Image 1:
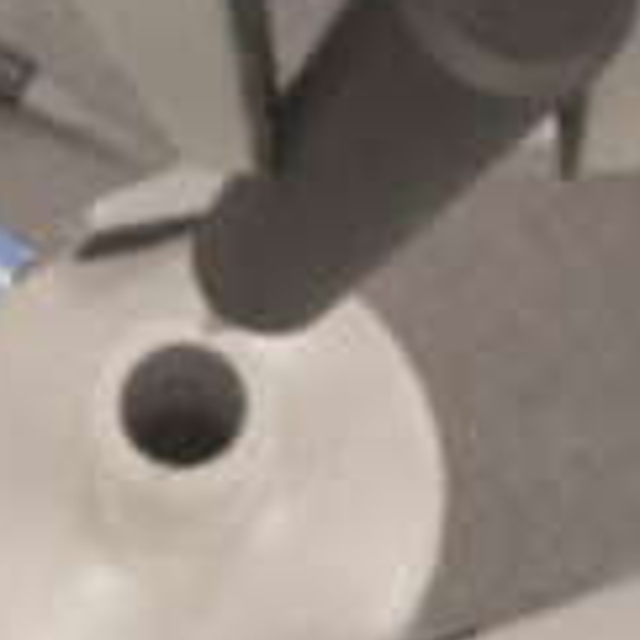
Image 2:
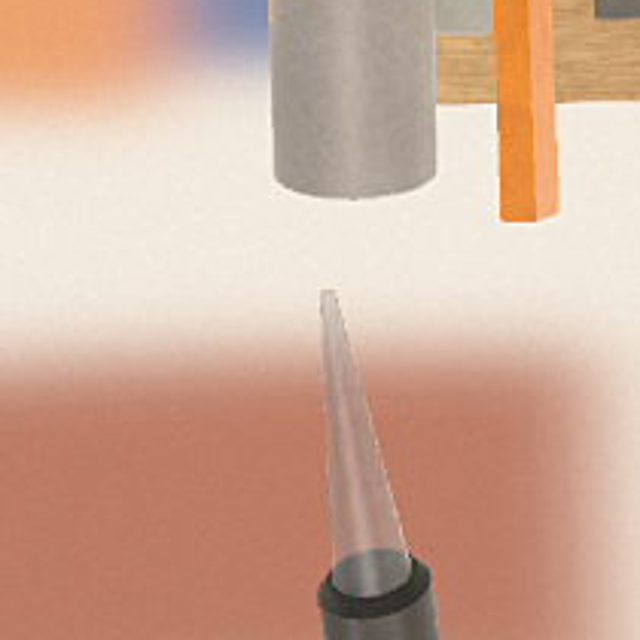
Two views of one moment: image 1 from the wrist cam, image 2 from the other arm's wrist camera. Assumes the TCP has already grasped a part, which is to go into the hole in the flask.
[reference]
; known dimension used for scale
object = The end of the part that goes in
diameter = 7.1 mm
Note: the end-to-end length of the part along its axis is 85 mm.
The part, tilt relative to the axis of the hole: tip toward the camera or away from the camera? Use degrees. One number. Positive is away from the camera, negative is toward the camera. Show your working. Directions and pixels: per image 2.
Tip at [327, 291]
20 mm back along its center line: [362, 510]
If it were straight, that would be at [332, 503]
The difference has a component of 10.3 px toward the camera
At about 6.37 px/mm, that's 10.3 / 6.37 = 1.6 mm
Its tail end leans asin(1.6 / 20) = 5° that way, so its tip points away from the camera
=> 5
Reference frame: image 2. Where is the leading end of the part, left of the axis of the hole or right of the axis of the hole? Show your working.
Tip at [327, 291], hole at [355, 174]
Gap along the axis ≈ 9.7 mm
Pushed straight in, it lands at [324, 186]
Its miss has a component of 30.8 px left
Scale that way ≈ 11.05 px/mm
Offset = 30.8 / 11.05 = 2.8 mm
=> Left
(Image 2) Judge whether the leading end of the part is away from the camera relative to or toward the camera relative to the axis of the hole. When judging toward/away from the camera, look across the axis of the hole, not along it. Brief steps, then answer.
Image 2: tip at [327, 291], hole at [355, 174]
Image 1: tip at [209, 327], hole at [183, 404]
Let g be the gap along the axis, d the offset away from image 2's camera, and s the offset to the right in image 2
s ≈ -2.8 mm
In image 2 it looks 10.2 mm out along the axis: 0.95 g - 0.3 d = 10.2
In image 1 it looks 1.7 mm across the axis (right is positive): -0.92 d + 0.4 s = 1.7
Solving: g = 9.8 mm, d = -3.1 mm
=> Toward
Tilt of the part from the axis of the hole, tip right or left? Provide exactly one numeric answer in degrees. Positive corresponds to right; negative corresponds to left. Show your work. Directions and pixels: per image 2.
Tip at [327, 291]
20 mm back along its center line: [362, 510]
If it were straight, that would be at [332, 503]
The difference has a component of 29.5 px right
At about 11.02 px/mm, that's 29.5 / 11.02 = 2.7 mm
Its tail end leans asin(2.7 / 20) = 8° that way, so its tip points left
=> -8
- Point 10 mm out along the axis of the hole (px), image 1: [184, 374]
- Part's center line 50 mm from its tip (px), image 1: [343, 173]
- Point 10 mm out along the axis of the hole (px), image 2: [357, 280]
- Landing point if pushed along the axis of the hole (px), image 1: [206, 359]
